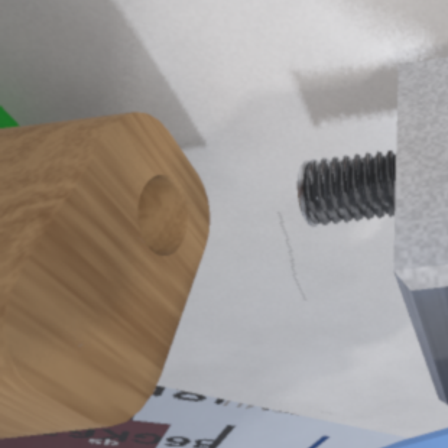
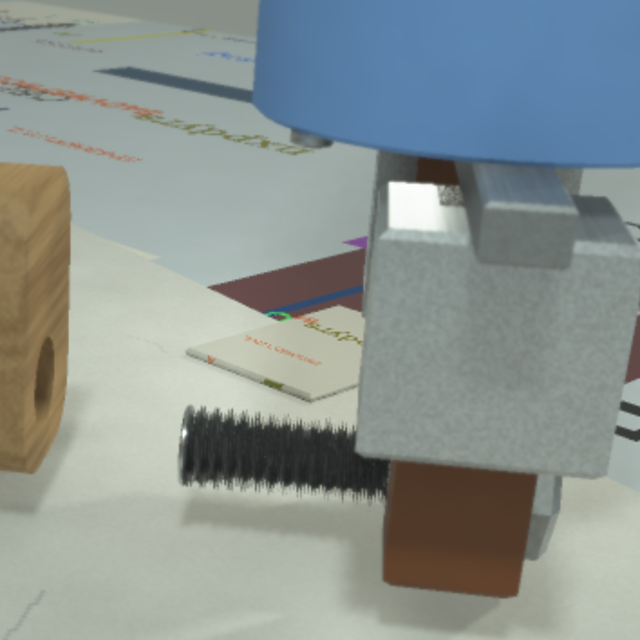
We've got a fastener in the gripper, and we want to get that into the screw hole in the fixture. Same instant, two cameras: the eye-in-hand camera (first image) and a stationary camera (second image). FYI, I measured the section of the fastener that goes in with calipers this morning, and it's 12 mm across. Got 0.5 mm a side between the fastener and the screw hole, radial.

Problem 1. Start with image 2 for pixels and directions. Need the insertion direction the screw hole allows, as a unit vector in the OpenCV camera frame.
[-0.98, -0.10, 0.16]
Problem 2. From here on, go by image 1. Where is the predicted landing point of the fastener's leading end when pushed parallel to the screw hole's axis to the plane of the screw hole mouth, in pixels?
(190, 207)
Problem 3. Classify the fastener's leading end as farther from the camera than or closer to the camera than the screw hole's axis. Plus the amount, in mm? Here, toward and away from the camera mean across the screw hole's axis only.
farther, 7 mm
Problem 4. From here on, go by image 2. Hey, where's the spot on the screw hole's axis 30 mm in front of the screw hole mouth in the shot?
(253, 401)
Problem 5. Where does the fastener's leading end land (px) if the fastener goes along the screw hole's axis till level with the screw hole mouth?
(36, 430)
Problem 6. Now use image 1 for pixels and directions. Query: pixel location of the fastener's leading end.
(308, 193)
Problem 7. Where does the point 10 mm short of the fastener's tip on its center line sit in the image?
(364, 186)
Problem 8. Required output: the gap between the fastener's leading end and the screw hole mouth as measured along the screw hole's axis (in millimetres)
21 mm
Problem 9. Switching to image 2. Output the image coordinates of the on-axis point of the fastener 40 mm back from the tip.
(477, 474)
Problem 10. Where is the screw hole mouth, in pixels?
(44, 381)
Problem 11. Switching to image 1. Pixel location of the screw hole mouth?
(164, 215)
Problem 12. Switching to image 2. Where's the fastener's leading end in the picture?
(183, 444)
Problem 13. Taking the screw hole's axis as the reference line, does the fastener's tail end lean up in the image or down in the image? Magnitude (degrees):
0 deg
